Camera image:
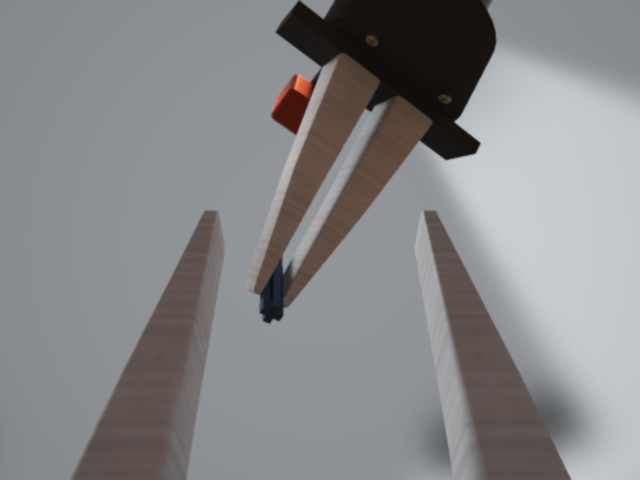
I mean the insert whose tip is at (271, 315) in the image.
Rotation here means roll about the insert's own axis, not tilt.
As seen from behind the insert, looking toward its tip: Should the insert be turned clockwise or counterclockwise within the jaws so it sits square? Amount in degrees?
counterclockwise, 5 degrees
